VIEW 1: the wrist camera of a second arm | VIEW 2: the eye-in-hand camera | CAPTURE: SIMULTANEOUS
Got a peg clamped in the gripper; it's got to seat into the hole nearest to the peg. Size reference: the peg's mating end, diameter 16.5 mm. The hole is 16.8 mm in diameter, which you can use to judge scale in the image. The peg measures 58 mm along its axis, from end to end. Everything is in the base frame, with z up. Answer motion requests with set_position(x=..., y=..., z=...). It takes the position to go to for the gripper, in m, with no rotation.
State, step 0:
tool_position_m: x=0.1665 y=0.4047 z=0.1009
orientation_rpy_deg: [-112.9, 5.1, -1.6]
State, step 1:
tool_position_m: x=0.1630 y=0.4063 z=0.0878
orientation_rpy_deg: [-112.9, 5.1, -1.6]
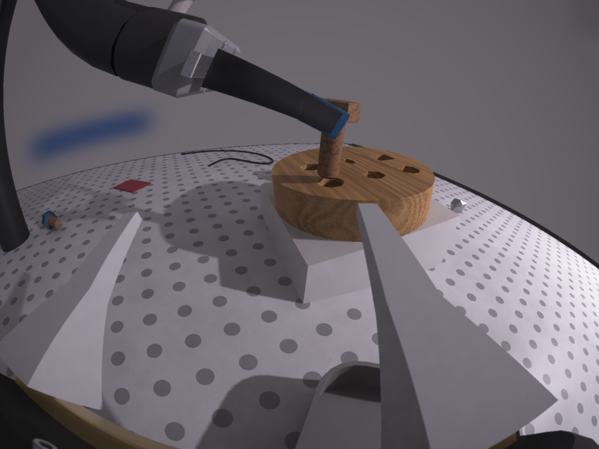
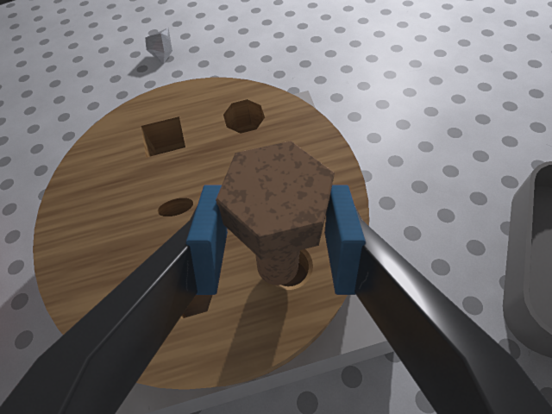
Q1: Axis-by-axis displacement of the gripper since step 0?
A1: x=-0.0035 y=0.0016 z=-0.0131
